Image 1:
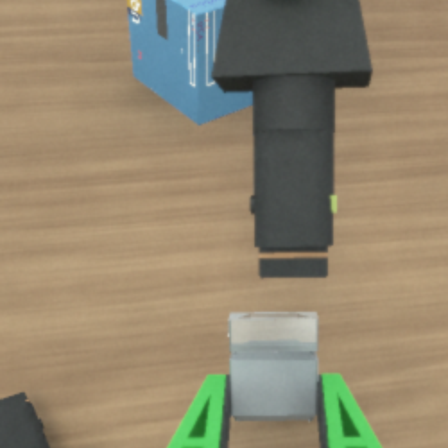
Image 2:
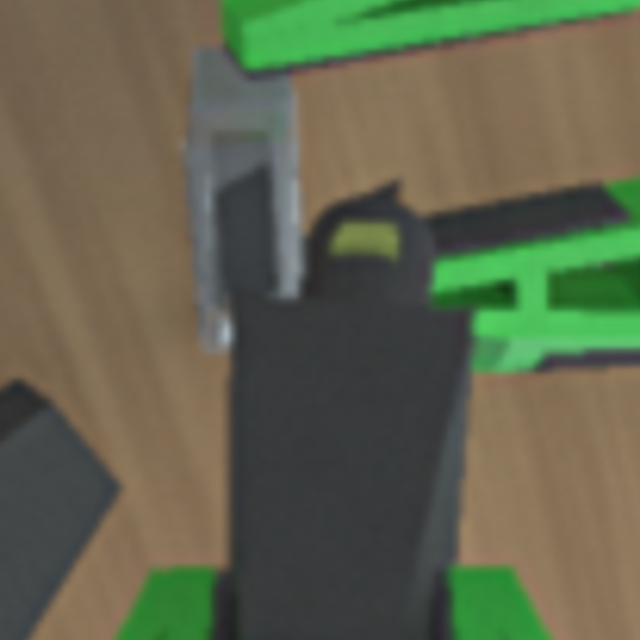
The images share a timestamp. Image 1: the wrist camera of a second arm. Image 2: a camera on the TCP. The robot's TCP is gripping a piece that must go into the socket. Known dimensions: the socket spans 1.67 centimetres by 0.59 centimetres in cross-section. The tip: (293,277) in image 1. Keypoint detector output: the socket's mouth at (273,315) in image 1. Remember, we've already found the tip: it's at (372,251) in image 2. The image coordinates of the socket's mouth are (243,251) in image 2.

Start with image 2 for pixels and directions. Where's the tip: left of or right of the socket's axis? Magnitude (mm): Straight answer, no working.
10.8 mm right
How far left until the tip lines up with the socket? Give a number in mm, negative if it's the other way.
10.8
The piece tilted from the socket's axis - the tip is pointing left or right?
Right
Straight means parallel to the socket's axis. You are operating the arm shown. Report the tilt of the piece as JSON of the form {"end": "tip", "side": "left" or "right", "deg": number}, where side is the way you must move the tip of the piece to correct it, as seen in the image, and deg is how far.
{"end": "tip", "side": "left", "deg": 4}
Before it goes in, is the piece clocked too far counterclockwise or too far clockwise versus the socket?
clockwise
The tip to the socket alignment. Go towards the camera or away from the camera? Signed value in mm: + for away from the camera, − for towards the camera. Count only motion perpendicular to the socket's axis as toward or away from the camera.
5.0
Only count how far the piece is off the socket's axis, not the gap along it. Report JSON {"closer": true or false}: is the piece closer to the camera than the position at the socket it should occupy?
{"closer": true}
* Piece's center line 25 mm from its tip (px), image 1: (293,148)
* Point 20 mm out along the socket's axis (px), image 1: (272,223)
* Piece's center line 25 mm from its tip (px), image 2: (354,402)
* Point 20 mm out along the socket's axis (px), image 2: (237,362)
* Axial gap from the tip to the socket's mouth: 10.0 mm
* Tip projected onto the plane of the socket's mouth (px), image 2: (370,198)
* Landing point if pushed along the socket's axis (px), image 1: (293,325)
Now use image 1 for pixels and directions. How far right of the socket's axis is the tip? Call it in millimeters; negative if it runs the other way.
4.4
